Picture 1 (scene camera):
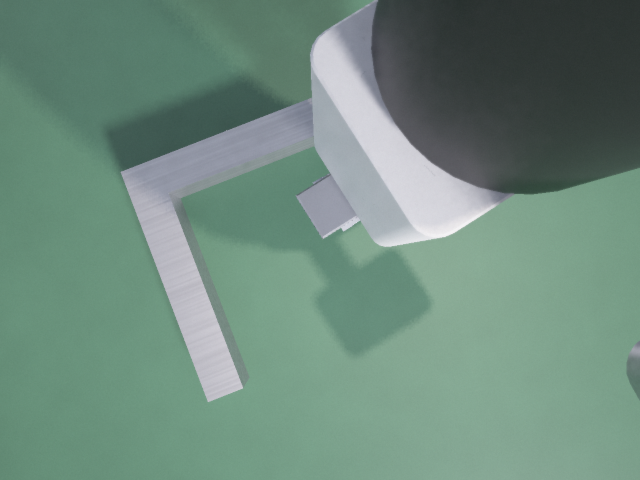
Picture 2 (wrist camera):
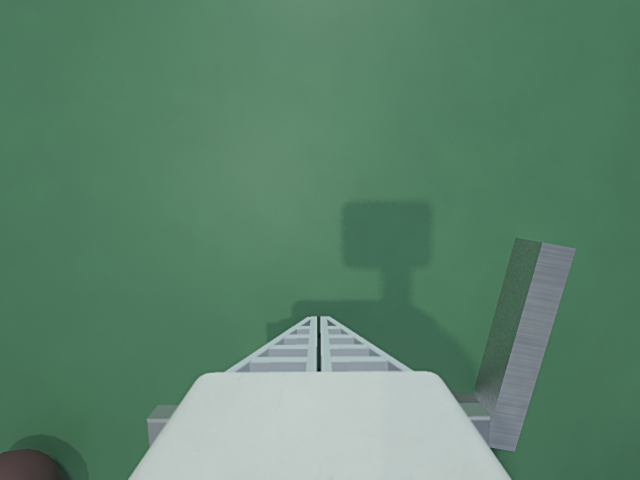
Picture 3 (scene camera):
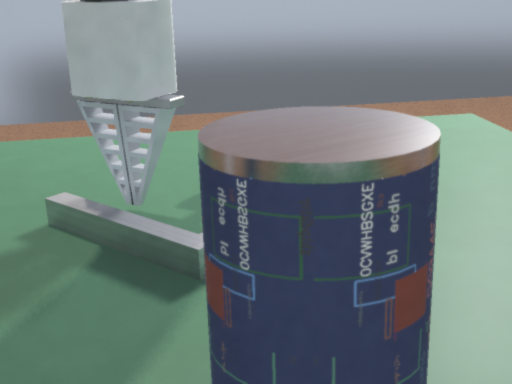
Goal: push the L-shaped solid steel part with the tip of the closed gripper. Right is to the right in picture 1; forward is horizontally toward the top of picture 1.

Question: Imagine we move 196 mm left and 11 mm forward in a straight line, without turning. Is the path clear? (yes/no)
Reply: no
